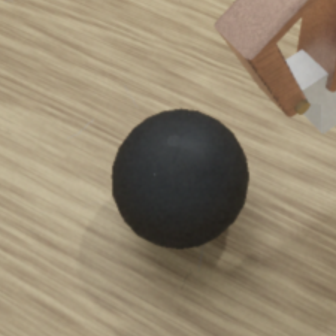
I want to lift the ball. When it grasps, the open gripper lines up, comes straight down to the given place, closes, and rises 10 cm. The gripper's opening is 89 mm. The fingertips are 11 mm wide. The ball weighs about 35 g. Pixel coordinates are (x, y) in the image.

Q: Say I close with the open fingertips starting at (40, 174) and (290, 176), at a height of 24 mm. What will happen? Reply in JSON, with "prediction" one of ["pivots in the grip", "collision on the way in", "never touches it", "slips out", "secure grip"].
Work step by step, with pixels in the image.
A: Way in: clear.
The fingers overlap it by 24 mm from their tips.
Width at the pads: 48 mm
Once gripped, the pads press on it about 5° from head-on.
Weight: about 35 g
Center of mass: (180, 177), 1 mm horizontally from the middle of where it's gripped
The pads can hold that.
Answer: {"prediction": "secure grip"}
